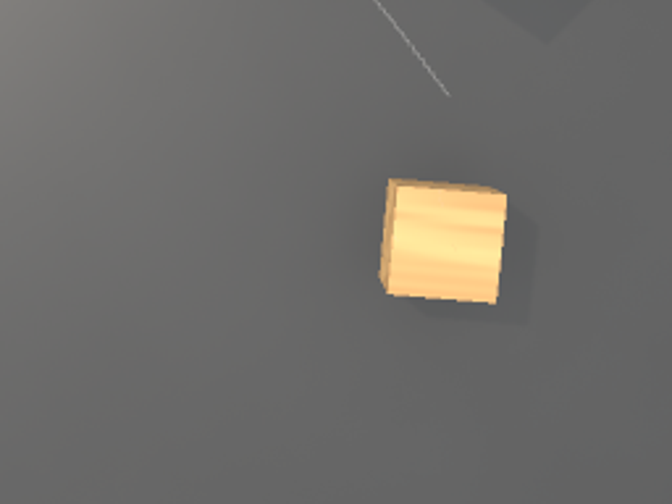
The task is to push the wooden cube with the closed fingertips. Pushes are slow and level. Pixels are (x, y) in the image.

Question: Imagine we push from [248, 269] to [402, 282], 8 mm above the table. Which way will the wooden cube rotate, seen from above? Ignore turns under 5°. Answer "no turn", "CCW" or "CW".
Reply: CCW
